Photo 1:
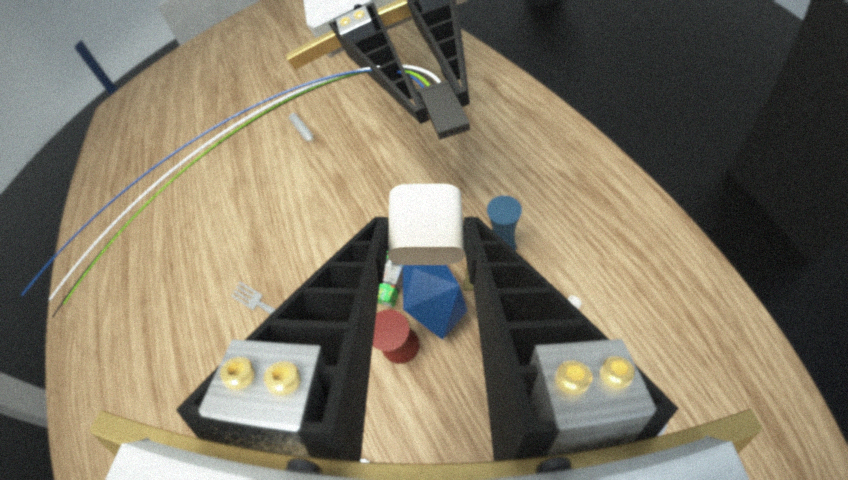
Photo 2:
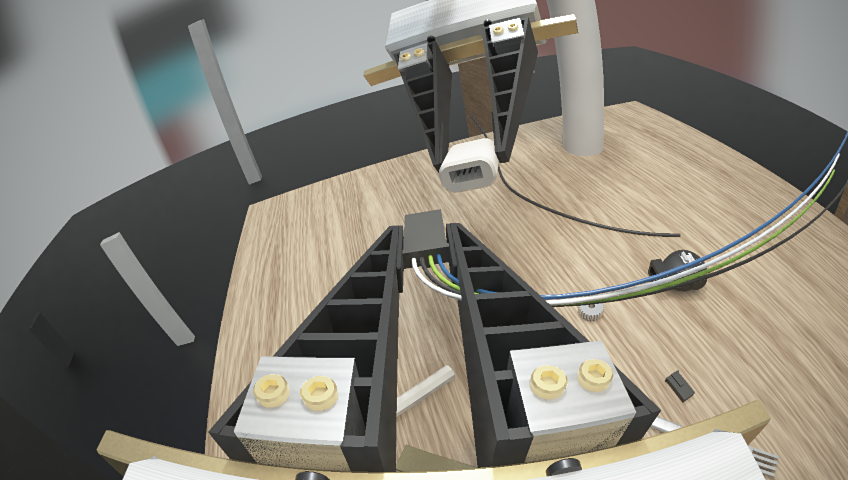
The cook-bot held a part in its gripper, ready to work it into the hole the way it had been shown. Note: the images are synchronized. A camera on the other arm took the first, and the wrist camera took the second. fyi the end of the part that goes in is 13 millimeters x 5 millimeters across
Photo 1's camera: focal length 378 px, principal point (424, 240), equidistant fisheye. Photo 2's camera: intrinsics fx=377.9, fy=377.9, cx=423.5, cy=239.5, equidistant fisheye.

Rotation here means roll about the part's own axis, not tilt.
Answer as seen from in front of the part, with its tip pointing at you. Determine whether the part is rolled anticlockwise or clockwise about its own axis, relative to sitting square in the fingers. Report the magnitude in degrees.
Clockwise, 7°
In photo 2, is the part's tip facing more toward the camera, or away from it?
Away
